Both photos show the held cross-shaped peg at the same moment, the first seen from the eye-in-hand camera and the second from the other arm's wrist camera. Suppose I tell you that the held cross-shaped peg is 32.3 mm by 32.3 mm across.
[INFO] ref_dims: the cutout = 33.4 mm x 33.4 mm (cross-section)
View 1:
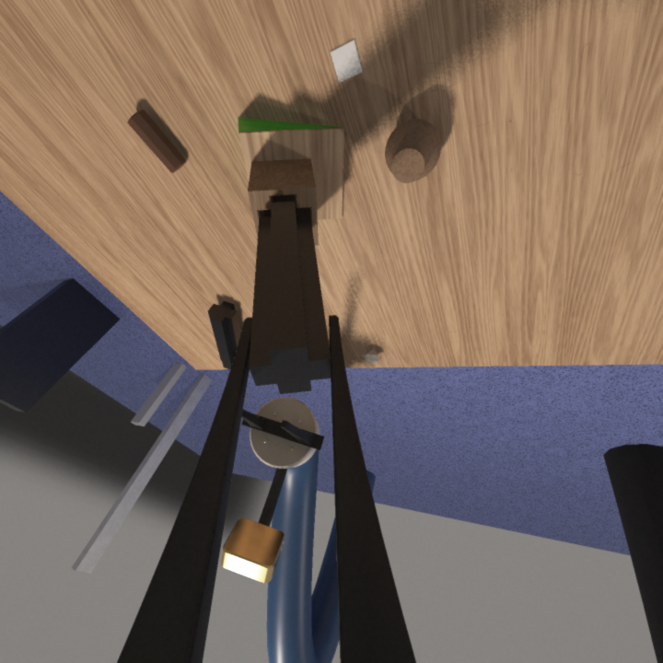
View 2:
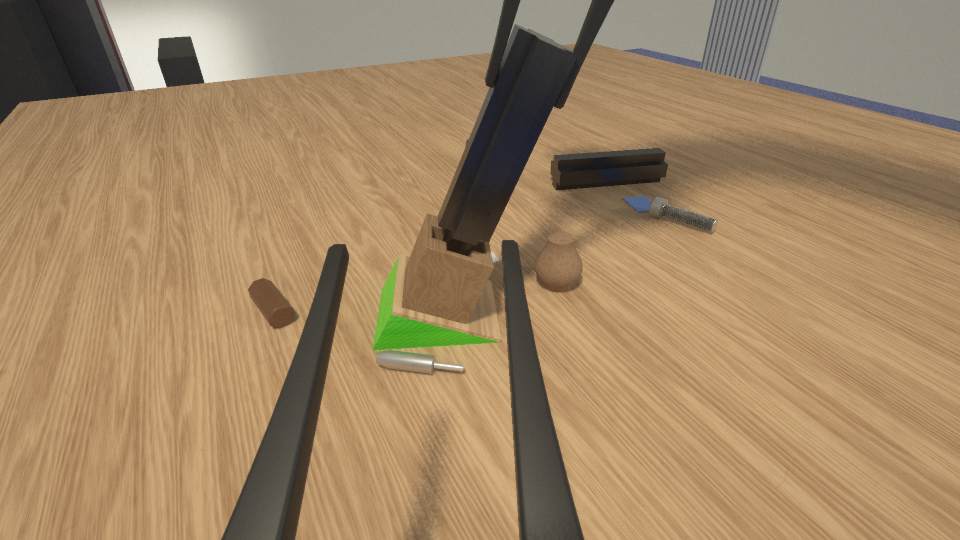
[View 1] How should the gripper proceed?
It's lined up and straight, so slide it straight in.
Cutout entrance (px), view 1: (285, 220)
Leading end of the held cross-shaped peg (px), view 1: (286, 226)
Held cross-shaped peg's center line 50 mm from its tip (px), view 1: (288, 274)
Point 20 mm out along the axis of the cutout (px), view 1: (286, 237)
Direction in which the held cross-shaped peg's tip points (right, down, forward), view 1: [-0.12, -0.75, 0.65]
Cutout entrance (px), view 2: (459, 239)
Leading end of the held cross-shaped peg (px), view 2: (463, 228)
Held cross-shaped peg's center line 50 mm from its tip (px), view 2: (495, 154)
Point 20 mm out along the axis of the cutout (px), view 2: (471, 211)
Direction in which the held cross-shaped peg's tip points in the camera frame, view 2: [-0.39, 0.79, 0.48]
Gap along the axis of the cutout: 7.4 mm
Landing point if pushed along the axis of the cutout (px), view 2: (459, 238)
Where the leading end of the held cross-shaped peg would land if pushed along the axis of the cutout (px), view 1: (285, 220)
